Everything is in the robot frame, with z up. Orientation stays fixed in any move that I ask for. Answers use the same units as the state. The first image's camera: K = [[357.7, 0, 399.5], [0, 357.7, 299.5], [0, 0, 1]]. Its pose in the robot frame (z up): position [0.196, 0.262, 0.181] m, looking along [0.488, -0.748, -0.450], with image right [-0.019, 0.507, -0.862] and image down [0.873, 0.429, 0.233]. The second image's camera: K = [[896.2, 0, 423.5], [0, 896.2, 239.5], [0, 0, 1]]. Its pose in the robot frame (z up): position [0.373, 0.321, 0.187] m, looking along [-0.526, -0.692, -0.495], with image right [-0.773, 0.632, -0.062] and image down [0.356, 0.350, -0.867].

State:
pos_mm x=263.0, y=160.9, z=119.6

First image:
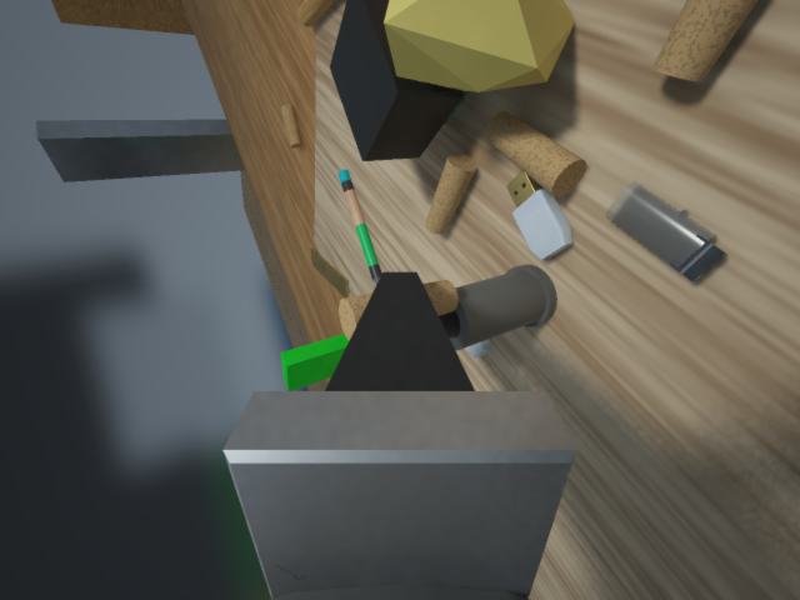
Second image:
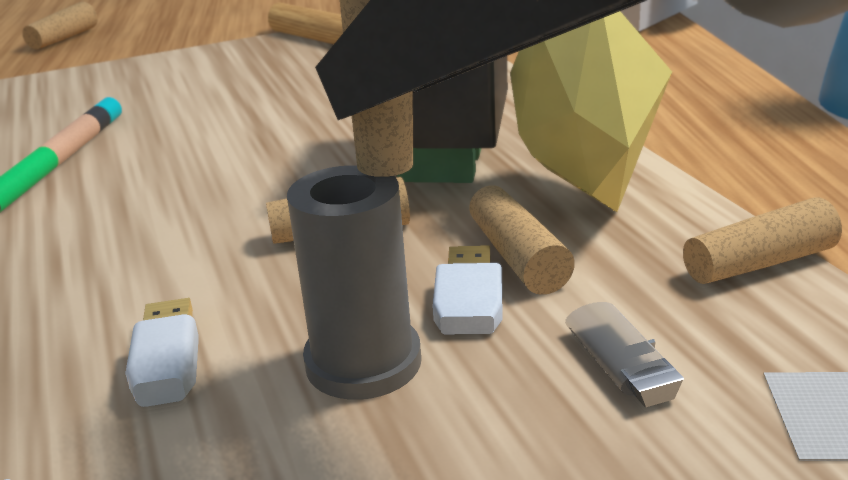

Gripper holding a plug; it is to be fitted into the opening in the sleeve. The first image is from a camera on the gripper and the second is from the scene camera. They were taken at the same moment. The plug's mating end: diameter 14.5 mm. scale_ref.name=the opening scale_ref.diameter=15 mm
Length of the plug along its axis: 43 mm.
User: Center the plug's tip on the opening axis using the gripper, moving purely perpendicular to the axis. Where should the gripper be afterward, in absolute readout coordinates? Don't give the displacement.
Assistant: x=275.3, y=161.1, z=119.6
